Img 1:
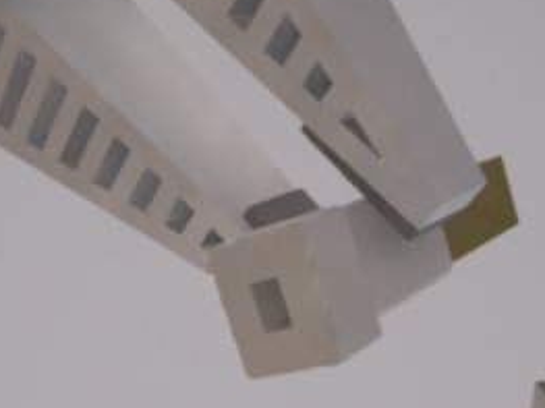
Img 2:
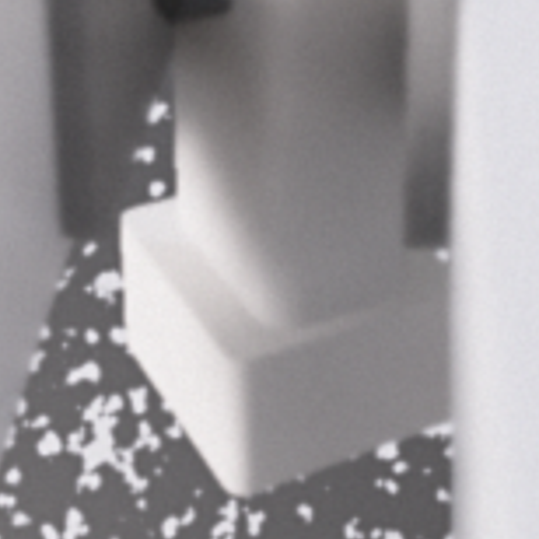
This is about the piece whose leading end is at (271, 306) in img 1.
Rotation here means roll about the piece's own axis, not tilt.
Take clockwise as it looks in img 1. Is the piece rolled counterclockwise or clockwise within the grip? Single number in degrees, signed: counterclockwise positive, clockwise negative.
-31
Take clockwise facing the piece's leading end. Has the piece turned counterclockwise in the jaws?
No
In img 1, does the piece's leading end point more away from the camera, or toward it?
Toward
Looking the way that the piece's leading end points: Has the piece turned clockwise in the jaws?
No
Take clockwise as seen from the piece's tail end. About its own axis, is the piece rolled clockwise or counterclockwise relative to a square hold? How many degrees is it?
Counterclockwise, 31°
